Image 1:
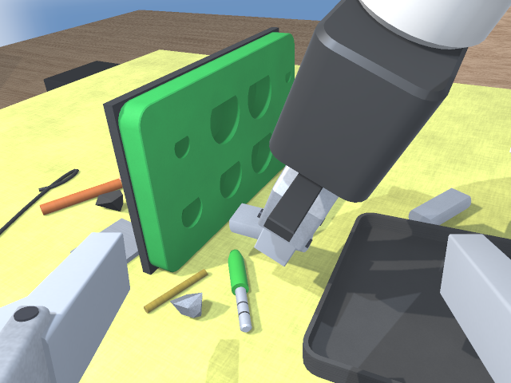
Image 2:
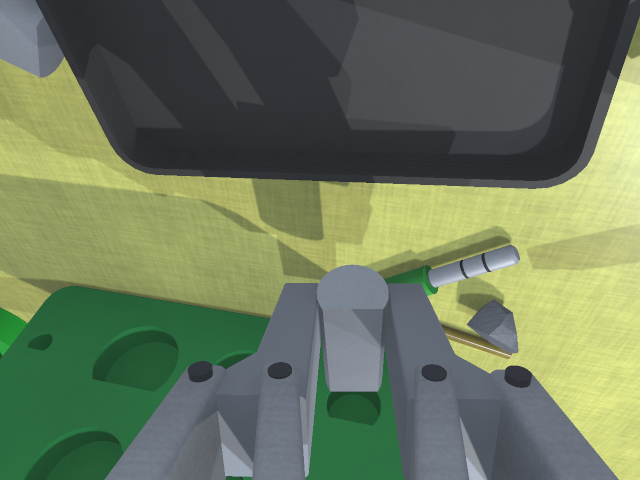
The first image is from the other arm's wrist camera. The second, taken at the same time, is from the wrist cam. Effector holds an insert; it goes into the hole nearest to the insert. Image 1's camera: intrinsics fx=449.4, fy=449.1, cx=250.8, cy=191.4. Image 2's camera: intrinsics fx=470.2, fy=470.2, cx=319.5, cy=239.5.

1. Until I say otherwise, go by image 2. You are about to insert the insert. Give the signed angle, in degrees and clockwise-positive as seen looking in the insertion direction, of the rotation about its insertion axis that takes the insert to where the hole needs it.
+10.4°
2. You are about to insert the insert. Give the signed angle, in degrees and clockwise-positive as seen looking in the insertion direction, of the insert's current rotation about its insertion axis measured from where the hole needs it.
-10.4°
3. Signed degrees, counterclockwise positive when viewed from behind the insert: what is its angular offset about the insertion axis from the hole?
+10.4
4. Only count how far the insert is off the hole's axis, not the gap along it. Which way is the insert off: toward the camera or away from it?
Toward the camera, 6.6 mm.
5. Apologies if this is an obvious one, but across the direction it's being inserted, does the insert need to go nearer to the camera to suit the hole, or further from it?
further
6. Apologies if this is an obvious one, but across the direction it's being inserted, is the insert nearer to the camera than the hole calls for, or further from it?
nearer
